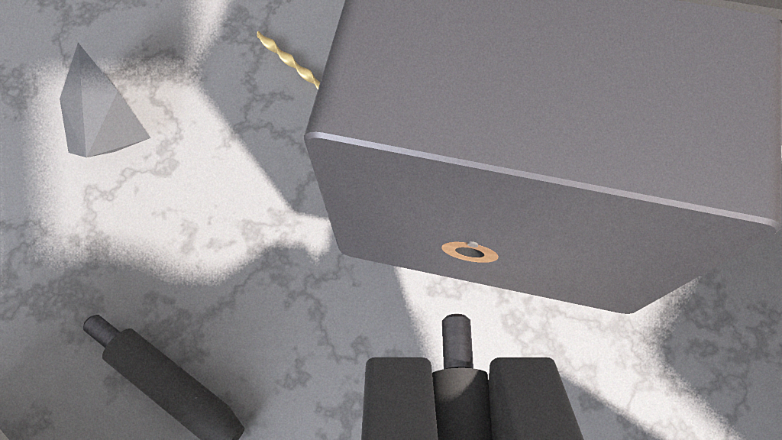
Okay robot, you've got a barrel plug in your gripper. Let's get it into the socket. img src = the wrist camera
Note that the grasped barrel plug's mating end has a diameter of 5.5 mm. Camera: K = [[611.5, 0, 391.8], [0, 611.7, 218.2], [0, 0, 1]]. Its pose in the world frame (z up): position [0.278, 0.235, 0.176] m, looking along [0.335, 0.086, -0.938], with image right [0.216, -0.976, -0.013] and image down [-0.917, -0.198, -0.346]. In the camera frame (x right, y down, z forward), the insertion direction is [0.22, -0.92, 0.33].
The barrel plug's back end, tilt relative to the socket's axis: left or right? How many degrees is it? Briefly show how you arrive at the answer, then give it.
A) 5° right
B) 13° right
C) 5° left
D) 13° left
Tip at x=455, y=316
20 mm back along its center line: x=461, y=426
If it were straight, that would be at x=435, y=424
The difference has a component of 25.1 px right
At about 5.67 px/mm, that's 25.1 / 5.67 = 4.4 mm
Its back end leans asin(4.4 / 20) = 13° that way, so its tip points left
So: B

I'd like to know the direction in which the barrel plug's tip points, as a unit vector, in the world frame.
[0.97, 0.22, -0.12]

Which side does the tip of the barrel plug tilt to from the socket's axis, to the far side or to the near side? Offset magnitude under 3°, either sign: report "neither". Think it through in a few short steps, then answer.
If it were straight, the barrel plug would be seen about 78° from end-on
It's seen about 72° from end-on
Its back end leans 78 - 72 = 6° to the near side, so its tip points to the far side
So: Far side

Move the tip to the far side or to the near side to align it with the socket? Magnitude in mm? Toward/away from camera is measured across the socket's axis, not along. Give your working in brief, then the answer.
Tip at x=455, y=316, socket at x=469, y=252
Gap along the axis ≈ 13.1 mm
Pushed straight in, it lands at x=467, y=252
Its miss has a component of 0.7 px to the far side
Scale that way ≈ 1.56 px/mm
Offset = 0.7 / 1.56 = 0.4 mm
So: Near side, 0.4 mm

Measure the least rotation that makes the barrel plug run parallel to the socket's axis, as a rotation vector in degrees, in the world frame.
[0, -7, -13]

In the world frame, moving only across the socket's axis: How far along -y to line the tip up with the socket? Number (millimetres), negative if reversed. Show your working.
Move right ≈ 0.4 mm, along [0.00, -1.00, 0.05]
Move to the far side ≈ -0.5 mm, along [0.00, -0.05, -1.00]
y: 0.4 × -1.0 + -0.5 × -0.05 = -0.4 mm
So: 0.4

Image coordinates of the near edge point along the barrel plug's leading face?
x=456, y=313

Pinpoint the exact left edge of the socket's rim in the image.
x=455, y=249

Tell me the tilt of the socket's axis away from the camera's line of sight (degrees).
72°

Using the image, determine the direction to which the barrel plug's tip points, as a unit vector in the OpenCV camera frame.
[0.00, -0.89, 0.45]
